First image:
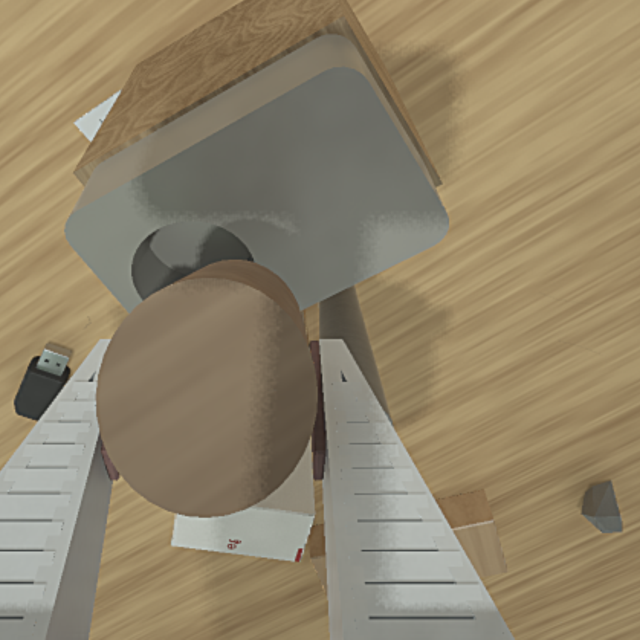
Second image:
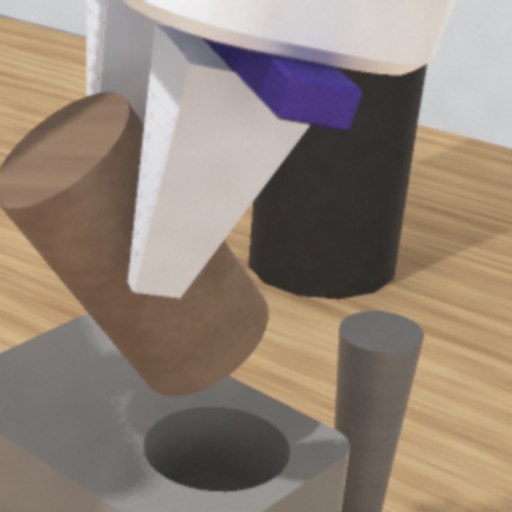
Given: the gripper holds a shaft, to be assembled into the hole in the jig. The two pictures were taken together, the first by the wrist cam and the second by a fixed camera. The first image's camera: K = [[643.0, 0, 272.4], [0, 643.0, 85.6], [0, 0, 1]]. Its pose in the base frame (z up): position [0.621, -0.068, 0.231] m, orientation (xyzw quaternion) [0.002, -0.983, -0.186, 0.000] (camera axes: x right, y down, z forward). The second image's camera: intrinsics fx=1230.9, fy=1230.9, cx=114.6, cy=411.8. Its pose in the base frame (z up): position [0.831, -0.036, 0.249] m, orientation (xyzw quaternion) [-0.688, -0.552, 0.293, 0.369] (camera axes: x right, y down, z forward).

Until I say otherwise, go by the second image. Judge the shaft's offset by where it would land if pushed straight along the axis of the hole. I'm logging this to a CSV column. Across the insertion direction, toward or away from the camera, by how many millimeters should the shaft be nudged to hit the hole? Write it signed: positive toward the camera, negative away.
9.8
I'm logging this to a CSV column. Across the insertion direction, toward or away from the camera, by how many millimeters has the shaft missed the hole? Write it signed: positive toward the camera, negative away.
-9.8
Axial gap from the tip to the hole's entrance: 19.0 mm
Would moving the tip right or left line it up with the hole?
Right
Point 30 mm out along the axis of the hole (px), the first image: (176, 374)
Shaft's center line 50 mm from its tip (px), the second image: (62, 153)
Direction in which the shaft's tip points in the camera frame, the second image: [0.54, 0.62, 0.57]
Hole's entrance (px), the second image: (216, 447)
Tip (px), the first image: (233, 331)
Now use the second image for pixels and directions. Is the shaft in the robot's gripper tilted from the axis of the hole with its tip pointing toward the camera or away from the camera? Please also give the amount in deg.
Away, 13 degrees
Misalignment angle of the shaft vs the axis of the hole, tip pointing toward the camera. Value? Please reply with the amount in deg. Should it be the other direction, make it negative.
-13
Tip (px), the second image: (204, 339)
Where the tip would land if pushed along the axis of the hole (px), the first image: (238, 273)
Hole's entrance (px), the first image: (193, 274)
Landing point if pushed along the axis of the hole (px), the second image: (199, 418)
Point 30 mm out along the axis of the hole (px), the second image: (224, 316)
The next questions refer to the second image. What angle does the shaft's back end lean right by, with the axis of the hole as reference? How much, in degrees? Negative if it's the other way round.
-32
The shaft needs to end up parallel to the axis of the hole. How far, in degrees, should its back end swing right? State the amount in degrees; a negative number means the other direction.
32
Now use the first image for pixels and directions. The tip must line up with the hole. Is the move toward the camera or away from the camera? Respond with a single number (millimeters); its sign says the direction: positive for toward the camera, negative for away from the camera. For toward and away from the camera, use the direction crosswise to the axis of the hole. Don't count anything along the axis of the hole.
-1.8
